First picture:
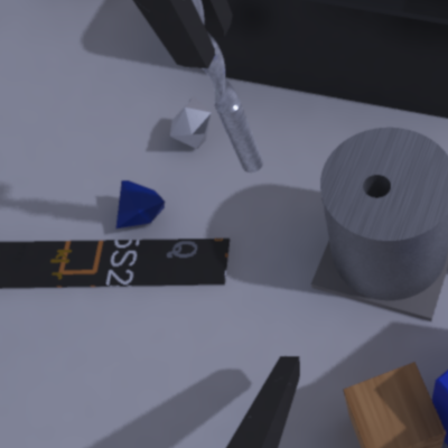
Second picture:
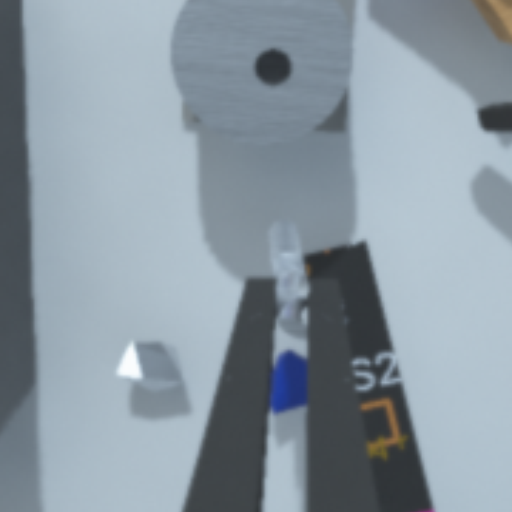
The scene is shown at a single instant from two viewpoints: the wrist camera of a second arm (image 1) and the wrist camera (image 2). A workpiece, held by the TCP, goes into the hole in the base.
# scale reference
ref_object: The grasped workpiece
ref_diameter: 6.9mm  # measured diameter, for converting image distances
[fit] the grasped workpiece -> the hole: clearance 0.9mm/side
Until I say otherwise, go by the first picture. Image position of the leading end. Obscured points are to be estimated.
(252, 164)
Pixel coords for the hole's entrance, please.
(377, 186)
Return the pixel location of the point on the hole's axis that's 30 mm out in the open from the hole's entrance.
(374, 121)
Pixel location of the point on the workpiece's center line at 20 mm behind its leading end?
(236, 124)
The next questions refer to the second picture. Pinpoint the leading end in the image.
(283, 233)
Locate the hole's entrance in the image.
(273, 67)
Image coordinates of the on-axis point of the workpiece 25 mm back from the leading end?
(287, 262)
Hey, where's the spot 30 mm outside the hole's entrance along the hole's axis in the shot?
(268, 77)
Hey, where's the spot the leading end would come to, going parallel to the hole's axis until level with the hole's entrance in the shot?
(283, 231)
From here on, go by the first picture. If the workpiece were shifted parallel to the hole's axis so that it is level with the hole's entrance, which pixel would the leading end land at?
(254, 168)
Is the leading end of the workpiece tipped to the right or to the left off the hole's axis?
right
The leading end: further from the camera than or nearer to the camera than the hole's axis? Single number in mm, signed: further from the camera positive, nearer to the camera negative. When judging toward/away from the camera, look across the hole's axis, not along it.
14.1
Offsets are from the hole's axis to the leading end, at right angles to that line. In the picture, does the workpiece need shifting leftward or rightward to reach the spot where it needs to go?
It needs shifting rightward.
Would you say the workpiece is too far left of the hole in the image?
Yes
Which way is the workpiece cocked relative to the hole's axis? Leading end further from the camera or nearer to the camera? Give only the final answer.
further
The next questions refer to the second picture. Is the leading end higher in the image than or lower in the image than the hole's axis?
lower
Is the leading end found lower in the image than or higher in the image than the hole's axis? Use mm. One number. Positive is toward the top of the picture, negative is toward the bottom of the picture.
-38.9
